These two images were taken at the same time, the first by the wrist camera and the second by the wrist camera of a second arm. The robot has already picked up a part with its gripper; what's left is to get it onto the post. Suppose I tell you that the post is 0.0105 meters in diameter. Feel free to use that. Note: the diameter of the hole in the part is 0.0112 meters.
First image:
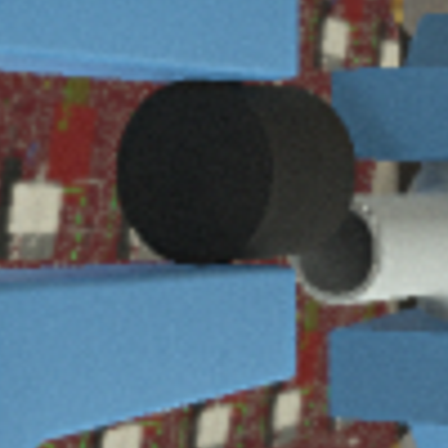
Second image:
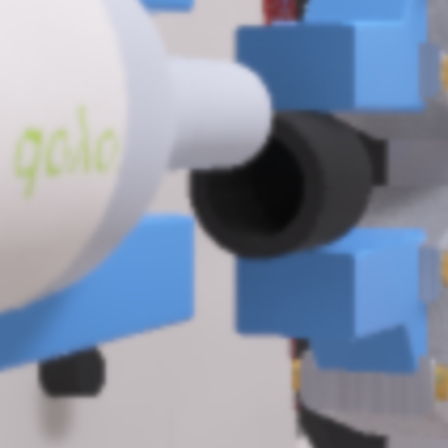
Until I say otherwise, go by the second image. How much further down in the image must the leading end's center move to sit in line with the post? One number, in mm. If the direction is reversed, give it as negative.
-7
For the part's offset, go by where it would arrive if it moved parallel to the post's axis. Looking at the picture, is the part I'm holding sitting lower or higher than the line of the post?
lower
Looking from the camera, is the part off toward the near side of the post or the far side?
Far side
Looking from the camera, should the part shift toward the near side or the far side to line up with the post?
Near side
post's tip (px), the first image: (334, 249)
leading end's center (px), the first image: (281, 170)
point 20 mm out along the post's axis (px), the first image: (221, 256)
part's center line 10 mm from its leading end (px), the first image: (223, 171)
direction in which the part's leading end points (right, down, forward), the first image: [0.54, -0.01, 0.84]
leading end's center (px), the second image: (254, 185)
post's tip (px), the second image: (223, 114)
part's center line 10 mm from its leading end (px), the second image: (289, 181)
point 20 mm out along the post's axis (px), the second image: (294, 115)
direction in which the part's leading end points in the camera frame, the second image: [-0.46, 0.02, -0.89]
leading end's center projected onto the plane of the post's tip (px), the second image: (219, 189)
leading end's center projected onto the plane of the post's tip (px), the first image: (331, 171)
